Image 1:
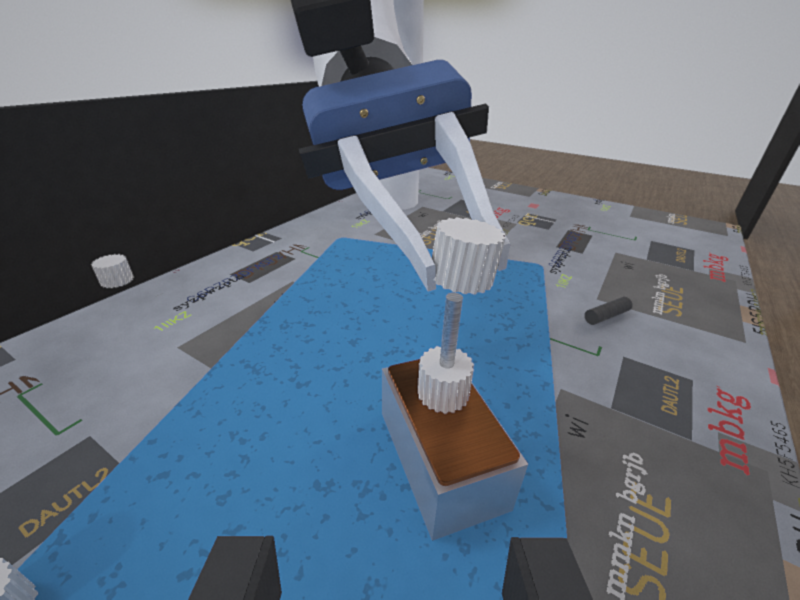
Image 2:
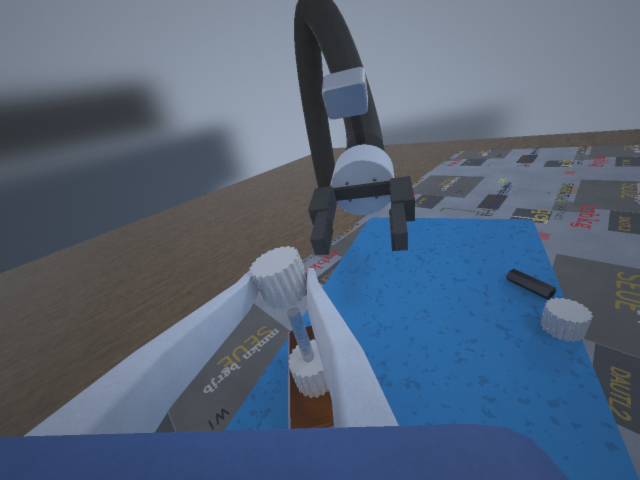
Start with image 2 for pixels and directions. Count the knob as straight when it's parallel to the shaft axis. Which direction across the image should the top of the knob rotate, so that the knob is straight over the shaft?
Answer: Right
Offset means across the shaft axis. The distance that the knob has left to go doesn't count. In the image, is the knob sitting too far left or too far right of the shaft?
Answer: Right
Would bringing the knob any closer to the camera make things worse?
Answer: No
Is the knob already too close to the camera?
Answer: No
